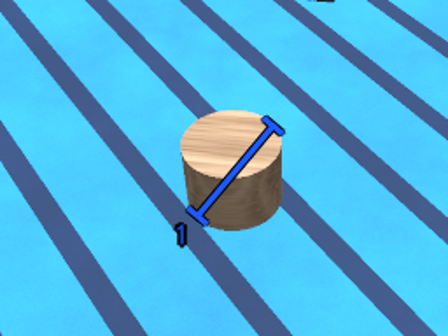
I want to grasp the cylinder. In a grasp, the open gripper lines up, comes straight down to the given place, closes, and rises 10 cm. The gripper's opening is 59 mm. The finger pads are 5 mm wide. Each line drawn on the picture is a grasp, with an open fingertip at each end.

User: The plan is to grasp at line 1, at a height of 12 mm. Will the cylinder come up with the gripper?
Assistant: Yes
